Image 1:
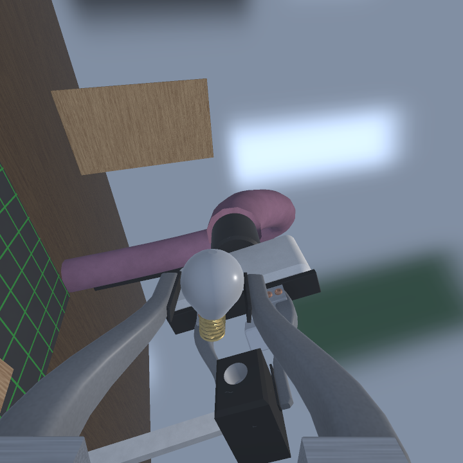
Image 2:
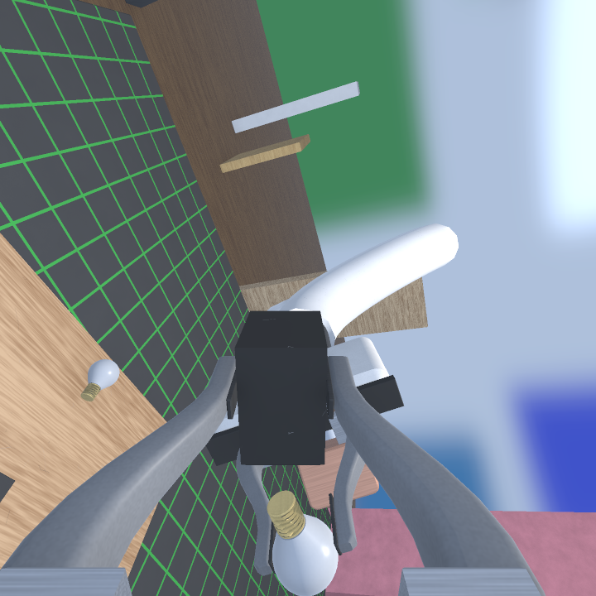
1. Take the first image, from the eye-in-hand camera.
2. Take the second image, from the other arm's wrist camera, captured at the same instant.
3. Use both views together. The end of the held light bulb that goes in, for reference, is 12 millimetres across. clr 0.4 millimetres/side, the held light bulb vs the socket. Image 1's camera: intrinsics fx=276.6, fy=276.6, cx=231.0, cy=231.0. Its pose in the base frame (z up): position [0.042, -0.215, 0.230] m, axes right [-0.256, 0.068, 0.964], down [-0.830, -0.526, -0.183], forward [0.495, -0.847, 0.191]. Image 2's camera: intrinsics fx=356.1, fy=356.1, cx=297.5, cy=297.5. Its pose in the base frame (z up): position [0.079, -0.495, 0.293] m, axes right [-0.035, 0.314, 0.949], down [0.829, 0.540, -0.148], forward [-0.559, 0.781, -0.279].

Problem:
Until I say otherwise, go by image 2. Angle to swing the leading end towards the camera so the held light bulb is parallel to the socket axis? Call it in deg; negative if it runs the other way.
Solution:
+1
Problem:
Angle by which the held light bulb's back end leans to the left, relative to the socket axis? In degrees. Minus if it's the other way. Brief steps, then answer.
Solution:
Leading end at (280, 502)
30 mm back along its center line: (307, 558)
If it were straight, that would be at (281, 561)
The difference has a component of 25.8 px to the right
At about 2.46 px/mm, that's 25.8 / 2.46 = 10.5 mm
Its back end leans asin(10.5 / 30) = 20° that way, so its leading end points to the left
So: -20
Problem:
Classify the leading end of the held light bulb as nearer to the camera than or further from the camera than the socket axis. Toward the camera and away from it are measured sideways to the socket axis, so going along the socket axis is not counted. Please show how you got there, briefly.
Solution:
Image 2: leading end at (280, 502), socket at (280, 440)
Image 1: leading end at (212, 333), socket at (235, 373)
Let g be the gap along the axis, d the offset away from image 2's camera, and s the offset to the right in image 2
s ≈ -0.3 mm
In image 2 it looks 22.3 mm out along the axis: 0.79 g - 0.61 d = 22.3
In image 1 it looks -2.1 mm across the axis (right is positive): -0.37 d + 0.93 s = -2.1
Solving: g = 32.0 mm, d = 4.9 mm
So: Further
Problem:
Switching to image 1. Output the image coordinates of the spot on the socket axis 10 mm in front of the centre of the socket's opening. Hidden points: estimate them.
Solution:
(229, 359)
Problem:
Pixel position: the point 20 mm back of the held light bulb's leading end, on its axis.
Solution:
(212, 295)
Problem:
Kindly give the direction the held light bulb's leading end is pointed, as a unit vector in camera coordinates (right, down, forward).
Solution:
[-0.03, 0.93, 0.36]
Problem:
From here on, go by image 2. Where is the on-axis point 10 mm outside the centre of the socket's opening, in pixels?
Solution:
(280, 464)
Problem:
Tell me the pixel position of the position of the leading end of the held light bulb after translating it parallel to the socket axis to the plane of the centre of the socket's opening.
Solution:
(279, 431)
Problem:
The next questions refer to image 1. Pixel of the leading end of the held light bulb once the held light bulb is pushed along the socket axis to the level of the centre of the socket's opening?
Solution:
(234, 381)
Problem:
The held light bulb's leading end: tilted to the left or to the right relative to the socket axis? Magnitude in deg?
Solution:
Left, 19°
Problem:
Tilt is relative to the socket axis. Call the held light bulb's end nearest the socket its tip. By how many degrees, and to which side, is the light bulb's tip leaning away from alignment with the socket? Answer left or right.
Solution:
19 degrees, left
